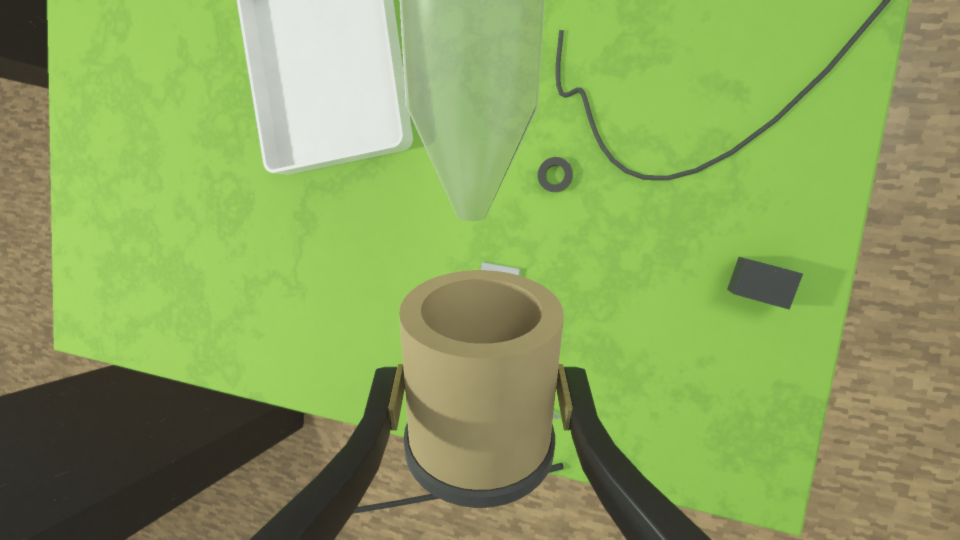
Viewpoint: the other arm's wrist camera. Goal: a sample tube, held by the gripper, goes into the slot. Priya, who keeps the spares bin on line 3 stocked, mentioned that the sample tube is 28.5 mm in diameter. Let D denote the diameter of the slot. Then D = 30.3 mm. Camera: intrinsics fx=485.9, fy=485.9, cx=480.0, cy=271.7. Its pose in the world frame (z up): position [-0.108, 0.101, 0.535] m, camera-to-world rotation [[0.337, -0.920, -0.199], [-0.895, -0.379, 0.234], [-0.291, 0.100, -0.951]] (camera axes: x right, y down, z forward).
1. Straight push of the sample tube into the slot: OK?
Not yet. Move the sample tube 0.003 m to the right and 0.007 m nearer to the camera. Then push it straight in.
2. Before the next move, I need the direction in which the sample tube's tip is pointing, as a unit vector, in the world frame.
[-0.91, -0.21, -0.35]
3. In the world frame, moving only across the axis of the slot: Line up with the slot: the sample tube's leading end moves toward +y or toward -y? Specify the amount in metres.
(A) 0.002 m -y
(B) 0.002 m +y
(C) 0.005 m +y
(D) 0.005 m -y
D
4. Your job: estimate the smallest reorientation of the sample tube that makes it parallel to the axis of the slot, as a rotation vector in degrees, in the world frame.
[0, 0, 0]
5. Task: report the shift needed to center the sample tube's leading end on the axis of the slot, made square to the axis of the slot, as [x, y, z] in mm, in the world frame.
[-0.8, -5.0, 5.1]
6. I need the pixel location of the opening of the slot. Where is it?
[481, 307]
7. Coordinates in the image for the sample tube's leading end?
[471, 215]
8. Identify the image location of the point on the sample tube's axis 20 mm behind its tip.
[471, 131]
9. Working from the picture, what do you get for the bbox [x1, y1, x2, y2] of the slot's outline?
[421, 279, 542, 343]
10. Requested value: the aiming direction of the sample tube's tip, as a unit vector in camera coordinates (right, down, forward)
[-0.01, 0.88, 0.47]
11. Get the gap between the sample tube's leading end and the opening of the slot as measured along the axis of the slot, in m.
0.022
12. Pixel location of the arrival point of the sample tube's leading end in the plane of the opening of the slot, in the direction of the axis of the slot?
[471, 294]
